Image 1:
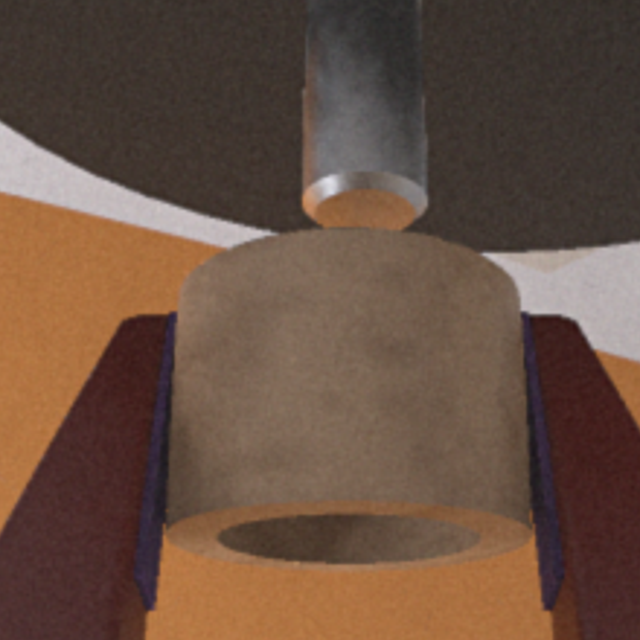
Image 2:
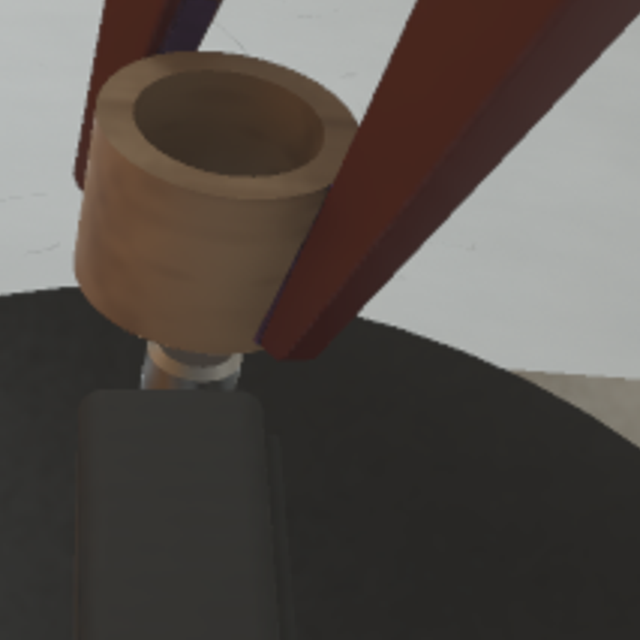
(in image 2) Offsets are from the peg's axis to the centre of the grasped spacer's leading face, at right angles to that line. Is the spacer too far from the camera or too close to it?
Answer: Too far from the camera, by 0.8 mm.
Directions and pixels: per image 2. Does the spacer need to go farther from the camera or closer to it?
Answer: Closer to the camera, by 0.8 mm.
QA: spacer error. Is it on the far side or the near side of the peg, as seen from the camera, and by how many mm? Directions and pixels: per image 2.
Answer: Far side, 0.8 mm
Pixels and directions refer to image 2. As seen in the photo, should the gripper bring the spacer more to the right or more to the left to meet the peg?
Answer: It should bring it more to the right.
